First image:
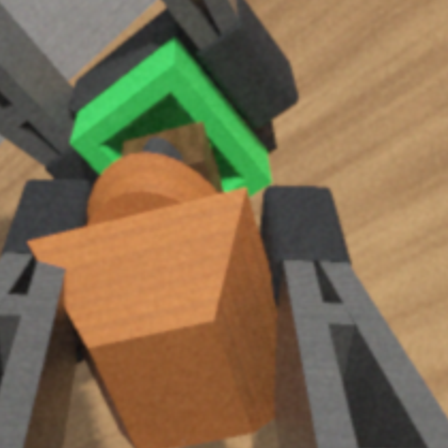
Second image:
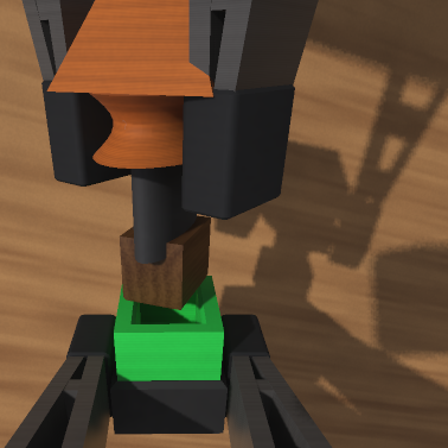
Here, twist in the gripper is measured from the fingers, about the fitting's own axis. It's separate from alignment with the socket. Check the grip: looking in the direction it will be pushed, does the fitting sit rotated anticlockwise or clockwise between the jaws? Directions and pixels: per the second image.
It sits rotated anticlockwise between the jaws.
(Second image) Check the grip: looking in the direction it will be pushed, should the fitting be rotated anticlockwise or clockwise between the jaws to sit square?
It should be rotated clockwise between the jaws.
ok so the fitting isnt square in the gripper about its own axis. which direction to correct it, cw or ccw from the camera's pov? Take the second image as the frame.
cw
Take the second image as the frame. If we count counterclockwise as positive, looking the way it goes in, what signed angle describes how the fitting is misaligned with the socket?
-22°
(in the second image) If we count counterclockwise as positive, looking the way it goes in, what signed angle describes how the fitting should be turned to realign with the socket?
22°
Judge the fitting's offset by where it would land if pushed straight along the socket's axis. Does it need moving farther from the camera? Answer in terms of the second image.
No.
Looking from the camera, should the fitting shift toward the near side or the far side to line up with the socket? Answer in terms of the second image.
Near side
